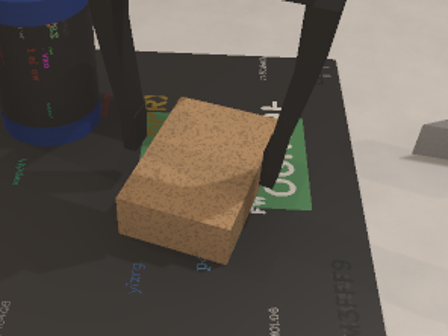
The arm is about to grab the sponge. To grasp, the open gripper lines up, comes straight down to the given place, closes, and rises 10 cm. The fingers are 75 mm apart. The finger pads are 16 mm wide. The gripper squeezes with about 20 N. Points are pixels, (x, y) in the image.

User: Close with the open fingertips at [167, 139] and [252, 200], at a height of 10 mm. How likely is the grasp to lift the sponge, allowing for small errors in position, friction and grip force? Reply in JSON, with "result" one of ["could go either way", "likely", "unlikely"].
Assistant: {"result": "unlikely"}
